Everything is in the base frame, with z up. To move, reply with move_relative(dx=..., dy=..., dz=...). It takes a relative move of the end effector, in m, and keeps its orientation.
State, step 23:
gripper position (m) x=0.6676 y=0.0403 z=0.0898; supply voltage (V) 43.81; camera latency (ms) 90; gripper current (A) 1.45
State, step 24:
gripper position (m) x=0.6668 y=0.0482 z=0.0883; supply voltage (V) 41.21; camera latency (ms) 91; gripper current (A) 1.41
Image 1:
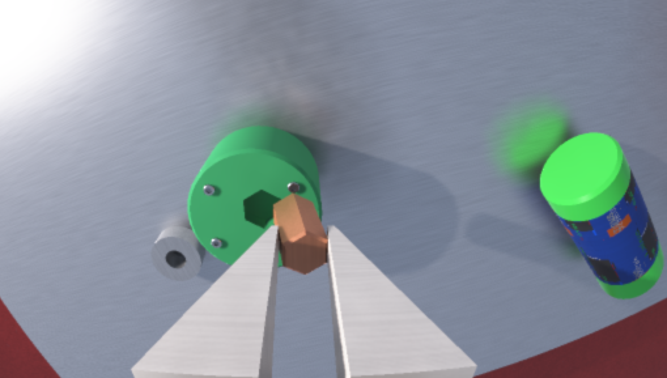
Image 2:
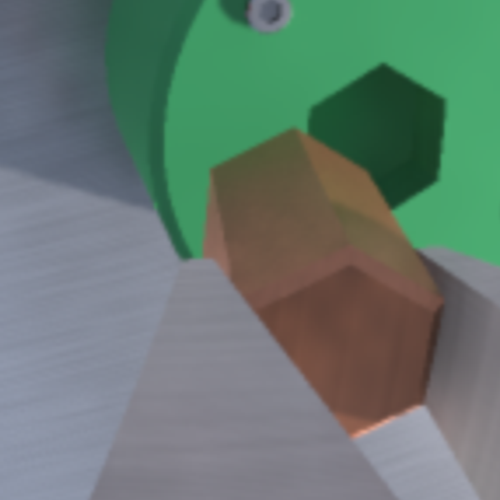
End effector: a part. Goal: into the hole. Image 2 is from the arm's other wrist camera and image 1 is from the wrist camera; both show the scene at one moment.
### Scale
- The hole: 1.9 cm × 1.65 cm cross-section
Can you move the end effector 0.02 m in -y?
move_relative(dx=0.0000, dy=-0.0200, dz=0.0000)
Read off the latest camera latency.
91 ms
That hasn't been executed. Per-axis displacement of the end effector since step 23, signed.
x=-0.0008 y=0.0079 z=-0.0015
